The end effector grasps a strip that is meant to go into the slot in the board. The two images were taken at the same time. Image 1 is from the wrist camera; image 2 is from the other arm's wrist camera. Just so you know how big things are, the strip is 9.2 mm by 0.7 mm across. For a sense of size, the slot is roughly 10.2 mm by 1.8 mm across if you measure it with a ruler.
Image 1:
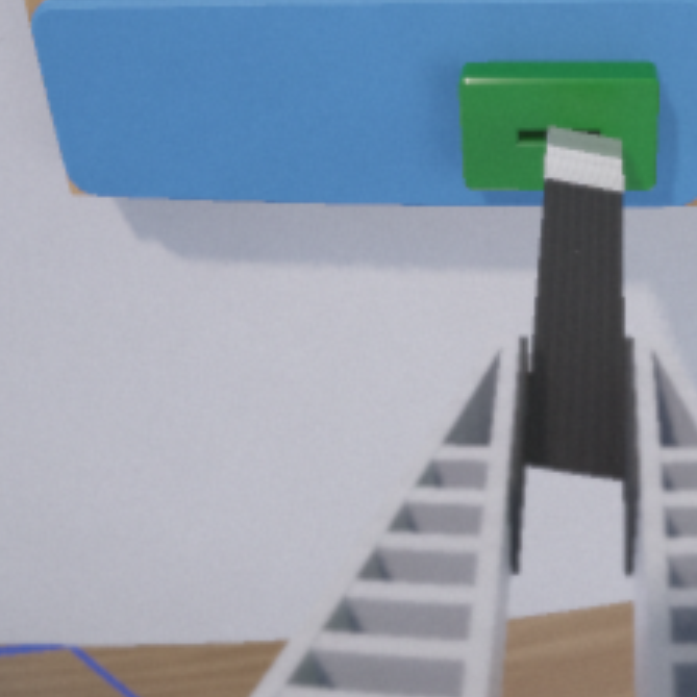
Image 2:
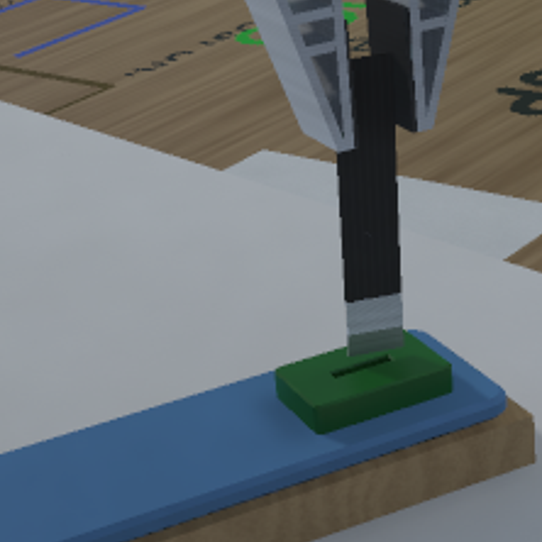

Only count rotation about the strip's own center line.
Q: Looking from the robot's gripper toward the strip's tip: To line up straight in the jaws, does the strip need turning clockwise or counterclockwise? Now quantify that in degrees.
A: counterclockwise, 12.7 deg
